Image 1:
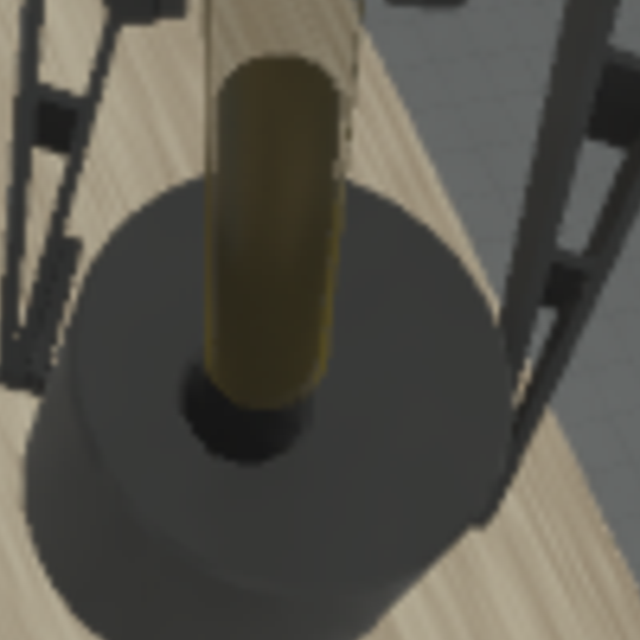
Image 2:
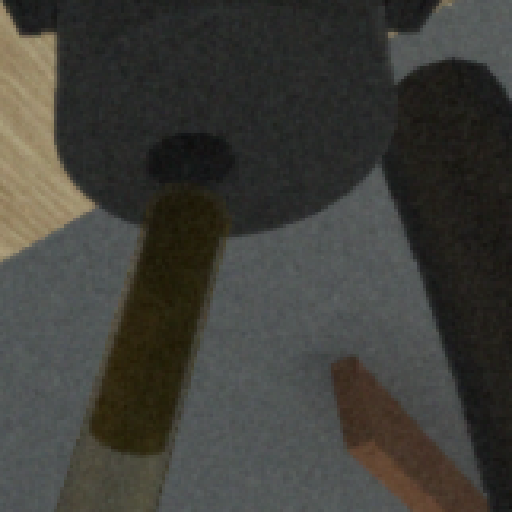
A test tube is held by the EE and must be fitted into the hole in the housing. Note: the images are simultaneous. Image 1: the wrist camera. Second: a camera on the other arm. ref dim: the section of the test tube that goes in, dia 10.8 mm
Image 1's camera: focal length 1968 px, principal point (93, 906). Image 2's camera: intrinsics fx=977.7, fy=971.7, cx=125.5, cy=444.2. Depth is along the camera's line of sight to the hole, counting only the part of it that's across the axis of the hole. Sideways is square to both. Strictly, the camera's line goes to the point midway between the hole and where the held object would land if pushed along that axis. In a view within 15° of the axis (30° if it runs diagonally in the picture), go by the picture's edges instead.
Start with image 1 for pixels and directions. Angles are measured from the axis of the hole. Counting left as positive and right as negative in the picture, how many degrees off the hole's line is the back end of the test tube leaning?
14.6°
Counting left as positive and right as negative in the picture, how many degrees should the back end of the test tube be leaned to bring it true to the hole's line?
-14.6°
